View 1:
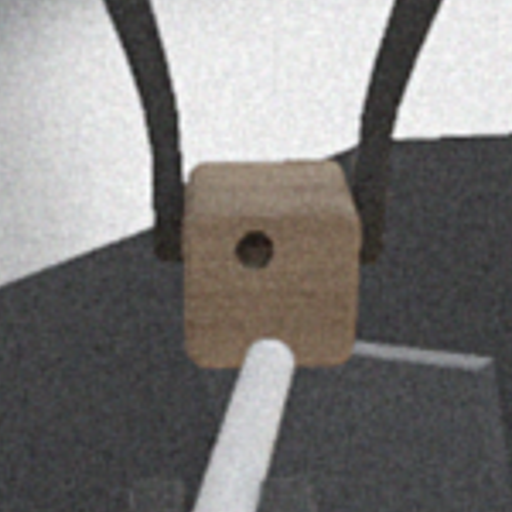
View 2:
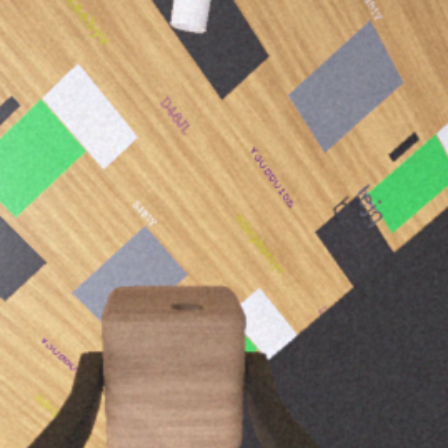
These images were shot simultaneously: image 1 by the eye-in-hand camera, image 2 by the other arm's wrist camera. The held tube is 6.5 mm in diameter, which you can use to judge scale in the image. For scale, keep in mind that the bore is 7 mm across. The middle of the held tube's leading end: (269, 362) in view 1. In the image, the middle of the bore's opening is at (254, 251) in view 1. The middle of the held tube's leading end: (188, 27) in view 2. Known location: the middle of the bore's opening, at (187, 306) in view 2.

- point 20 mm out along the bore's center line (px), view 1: (259, 292)
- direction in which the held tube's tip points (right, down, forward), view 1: [0.16, -0.49, 0.85]
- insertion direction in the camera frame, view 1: [-0.01, -0.49, 0.87]
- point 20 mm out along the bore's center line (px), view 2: (187, 211)
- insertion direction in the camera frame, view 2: [0.00, 0.94, 0.34]
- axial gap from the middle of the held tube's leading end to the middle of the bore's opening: 53.0 mm
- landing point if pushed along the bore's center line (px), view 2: (186, 309)
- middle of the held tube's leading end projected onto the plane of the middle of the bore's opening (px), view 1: (255, 237)

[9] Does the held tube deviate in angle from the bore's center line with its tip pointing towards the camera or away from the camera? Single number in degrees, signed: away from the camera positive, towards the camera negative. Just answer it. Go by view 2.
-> -1

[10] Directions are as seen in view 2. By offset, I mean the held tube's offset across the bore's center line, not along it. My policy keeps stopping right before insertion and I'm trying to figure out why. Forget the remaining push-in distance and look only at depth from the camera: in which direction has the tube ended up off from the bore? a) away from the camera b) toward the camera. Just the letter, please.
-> b
